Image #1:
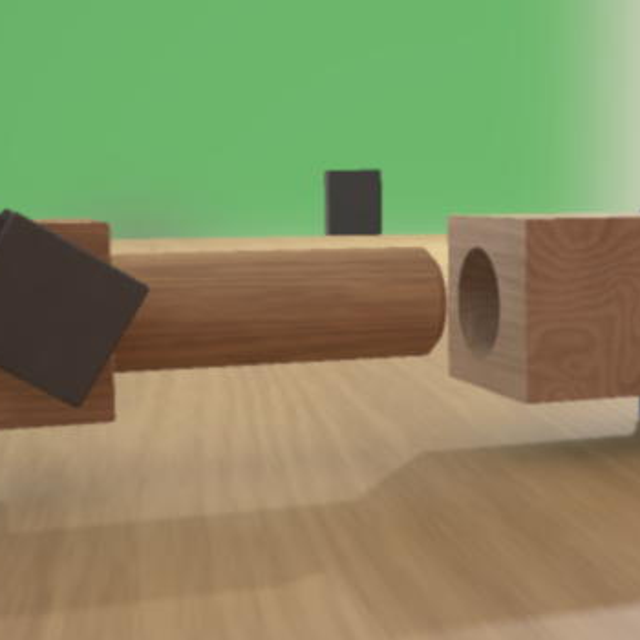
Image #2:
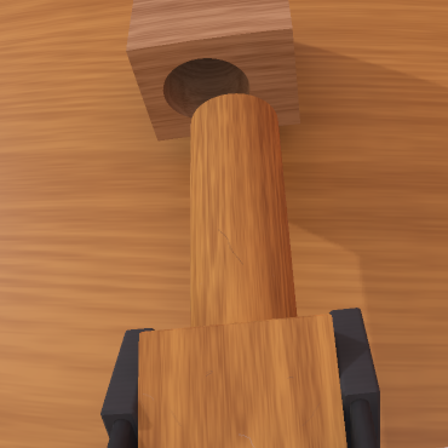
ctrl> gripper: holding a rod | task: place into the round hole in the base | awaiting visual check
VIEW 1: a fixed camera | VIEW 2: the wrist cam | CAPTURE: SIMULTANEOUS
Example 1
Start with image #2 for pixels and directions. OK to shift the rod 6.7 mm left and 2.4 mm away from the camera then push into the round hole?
Yes. It's already straight, so go ahead.
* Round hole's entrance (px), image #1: (477, 302)
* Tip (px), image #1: (431, 300)
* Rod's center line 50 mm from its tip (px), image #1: (162, 311)
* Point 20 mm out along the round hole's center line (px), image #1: (381, 306)
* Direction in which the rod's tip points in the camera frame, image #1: [0.94, -0.04, 0.35]
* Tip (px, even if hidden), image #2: (234, 118)
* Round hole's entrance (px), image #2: (206, 90)
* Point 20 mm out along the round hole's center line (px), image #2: (206, 149)
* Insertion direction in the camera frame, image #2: [-0.07, -0.88, 0.46]
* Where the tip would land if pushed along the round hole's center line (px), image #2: (232, 83)
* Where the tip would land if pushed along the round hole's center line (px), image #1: (491, 298)
